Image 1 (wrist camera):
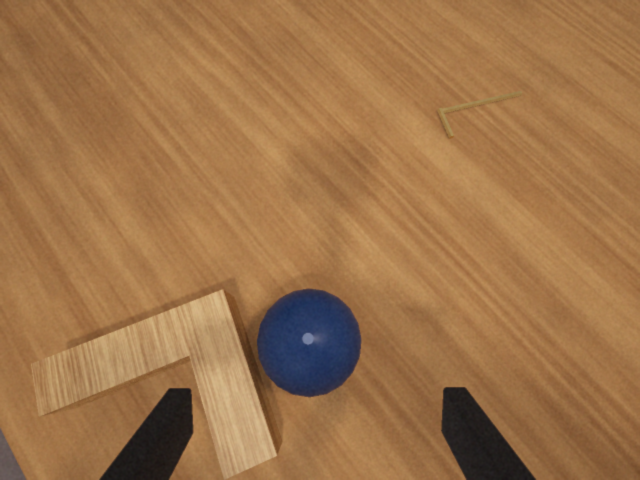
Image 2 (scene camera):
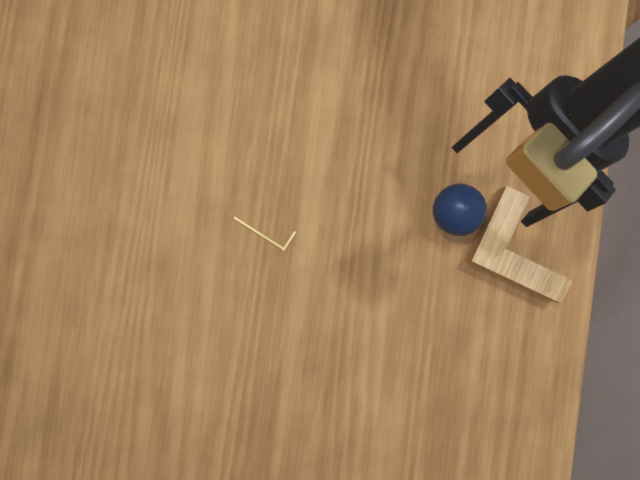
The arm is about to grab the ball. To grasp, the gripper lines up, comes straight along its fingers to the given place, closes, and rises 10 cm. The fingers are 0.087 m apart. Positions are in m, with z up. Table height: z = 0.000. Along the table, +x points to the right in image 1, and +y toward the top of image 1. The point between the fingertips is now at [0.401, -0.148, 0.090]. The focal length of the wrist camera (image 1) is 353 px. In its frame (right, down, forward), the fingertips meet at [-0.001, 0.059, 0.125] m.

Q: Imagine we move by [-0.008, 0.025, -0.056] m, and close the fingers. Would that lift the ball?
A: Yes.

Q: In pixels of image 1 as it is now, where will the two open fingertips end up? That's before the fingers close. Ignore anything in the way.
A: [220, 339] and [385, 339]

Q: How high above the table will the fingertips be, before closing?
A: 0.034 m

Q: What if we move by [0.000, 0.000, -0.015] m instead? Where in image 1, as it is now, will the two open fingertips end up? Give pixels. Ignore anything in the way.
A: [207, 402] and [427, 401]

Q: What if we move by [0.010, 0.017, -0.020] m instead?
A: [239, 356] and [444, 355]
